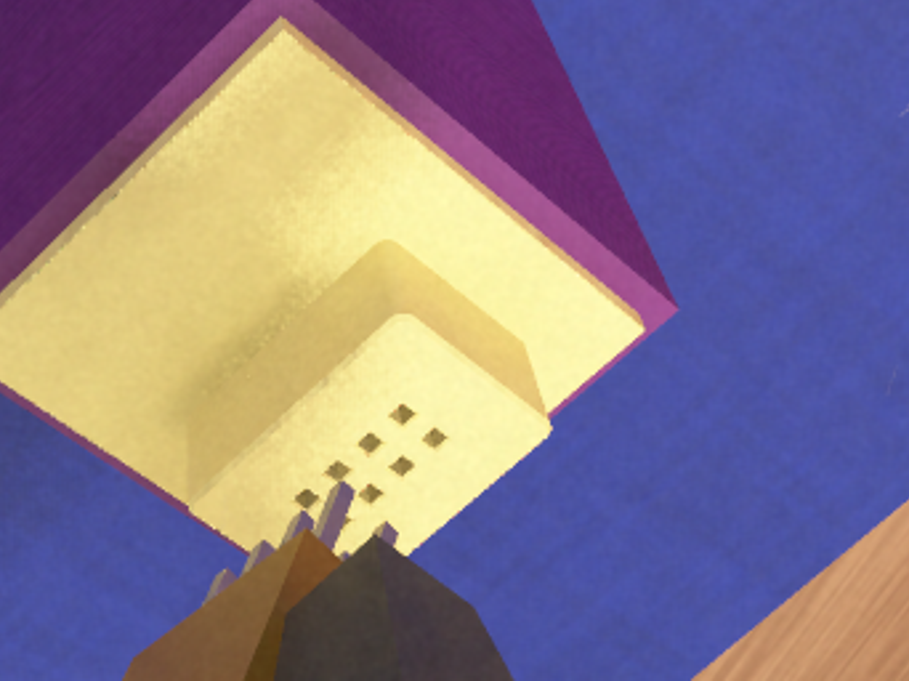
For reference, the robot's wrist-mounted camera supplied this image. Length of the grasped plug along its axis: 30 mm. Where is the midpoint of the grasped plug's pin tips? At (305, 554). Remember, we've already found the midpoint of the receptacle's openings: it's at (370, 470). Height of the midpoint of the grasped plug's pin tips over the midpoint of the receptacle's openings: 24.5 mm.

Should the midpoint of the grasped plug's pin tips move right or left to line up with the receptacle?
Right
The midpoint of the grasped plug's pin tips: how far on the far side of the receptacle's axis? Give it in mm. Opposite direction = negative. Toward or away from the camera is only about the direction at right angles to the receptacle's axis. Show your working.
Tip at (305, 554), receptacle at (370, 470)
Gap along the axis ≈ 24.5 mm
Pushed straight in, it lands at (280, 311)
Its miss has a component of 170.2 px closer to the camera
Scale that way ≈ 10.82 px/mm
Offset = 170.2 / 10.82 = 15.7 mm
=> -15.7
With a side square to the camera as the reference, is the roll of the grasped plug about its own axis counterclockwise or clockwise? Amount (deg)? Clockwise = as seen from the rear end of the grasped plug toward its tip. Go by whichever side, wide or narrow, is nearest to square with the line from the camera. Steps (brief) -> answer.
Across its tip, its midline runs from (277, 528) to (332, 580)
Square to the camera, that would run from (270, 539) to (341, 570)
So it's rolled about 25° clockwise
=> 25° clockwise
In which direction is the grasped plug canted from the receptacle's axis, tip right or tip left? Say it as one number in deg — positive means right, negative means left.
19
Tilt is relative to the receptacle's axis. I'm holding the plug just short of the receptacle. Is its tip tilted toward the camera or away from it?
Away from the camera.
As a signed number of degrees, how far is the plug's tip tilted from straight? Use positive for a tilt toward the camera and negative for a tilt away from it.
-6°
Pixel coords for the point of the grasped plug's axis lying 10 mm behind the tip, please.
(256, 675)
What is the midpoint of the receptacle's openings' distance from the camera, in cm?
13.1 cm
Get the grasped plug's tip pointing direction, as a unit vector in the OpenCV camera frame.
[0.24, -0.36, 0.90]
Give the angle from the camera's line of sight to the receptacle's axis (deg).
41
